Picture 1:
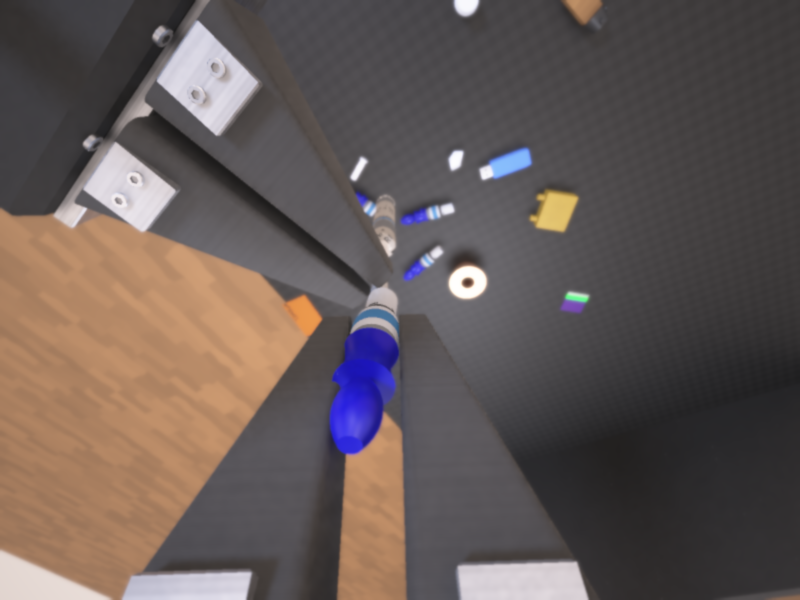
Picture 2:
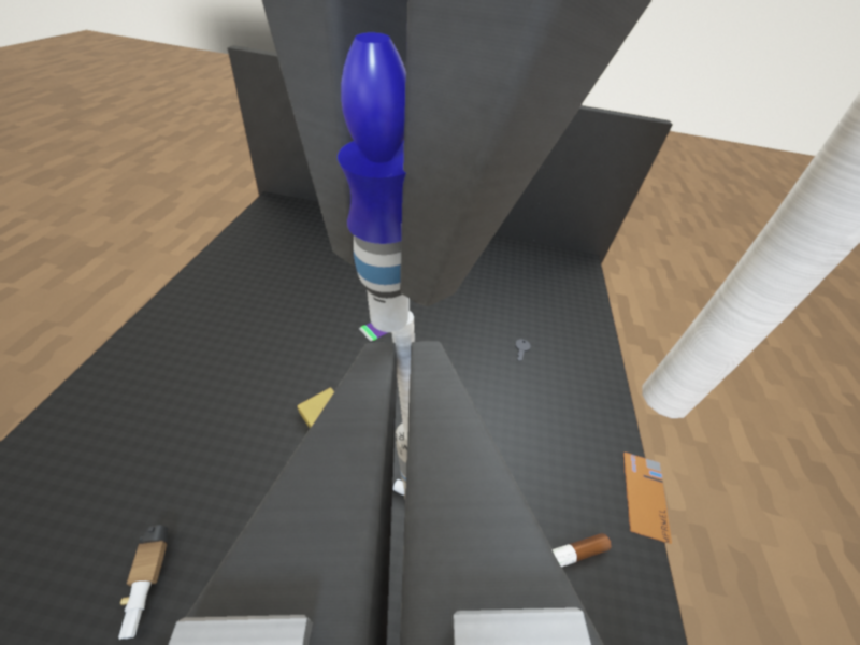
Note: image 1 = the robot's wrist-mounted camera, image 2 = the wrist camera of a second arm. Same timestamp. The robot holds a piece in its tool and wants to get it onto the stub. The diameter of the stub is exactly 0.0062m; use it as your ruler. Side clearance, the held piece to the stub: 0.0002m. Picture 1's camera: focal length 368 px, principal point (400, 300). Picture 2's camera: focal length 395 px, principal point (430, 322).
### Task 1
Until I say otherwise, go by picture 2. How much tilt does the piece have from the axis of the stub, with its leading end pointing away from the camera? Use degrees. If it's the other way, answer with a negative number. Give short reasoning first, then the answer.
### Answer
If it were straight, the piece would be seen about 45° from end-on
It's seen about 41° from end-on
Its tail end leans 45 - 41 = 4° toward the camera, so its leading end points away from the camera
Answer: 4
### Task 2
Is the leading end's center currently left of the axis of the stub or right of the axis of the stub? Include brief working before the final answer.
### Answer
Leading end at (389, 317), stub at (401, 317)
Gap along the axis ≈ 0.5 mm
Pushed straight on, it lands at (390, 319)
Its miss has a component of 11.8 px left
Scale that way ≈ 3.7 px/mm
Offset = 11.8 / 3.7 = 3.2 mm
Answer: Left
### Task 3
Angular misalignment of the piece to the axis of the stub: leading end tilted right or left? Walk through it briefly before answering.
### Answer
Leading end at (389, 317)
50 mm back along its center line: (378, 129)
If it were straight, that would be at (366, 121)
The difference has a component of 11.4 px right
At about 5.72 px/mm, that's 11.4 / 5.72 = 2.0 mm
Its tail end leans asin(2.0 / 50) = 2° that way, so its leading end points left
Answer: Left
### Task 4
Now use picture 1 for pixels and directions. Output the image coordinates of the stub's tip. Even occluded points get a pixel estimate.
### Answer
(377, 306)
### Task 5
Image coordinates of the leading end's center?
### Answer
(382, 300)
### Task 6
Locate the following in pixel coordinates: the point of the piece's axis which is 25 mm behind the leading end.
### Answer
(374, 339)
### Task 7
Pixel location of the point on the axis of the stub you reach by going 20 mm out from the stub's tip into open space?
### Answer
(375, 337)
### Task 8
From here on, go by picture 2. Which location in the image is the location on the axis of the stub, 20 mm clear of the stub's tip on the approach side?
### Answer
(396, 257)
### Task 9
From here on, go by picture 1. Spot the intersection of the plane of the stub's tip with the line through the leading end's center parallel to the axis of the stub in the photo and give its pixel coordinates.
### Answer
(382, 299)
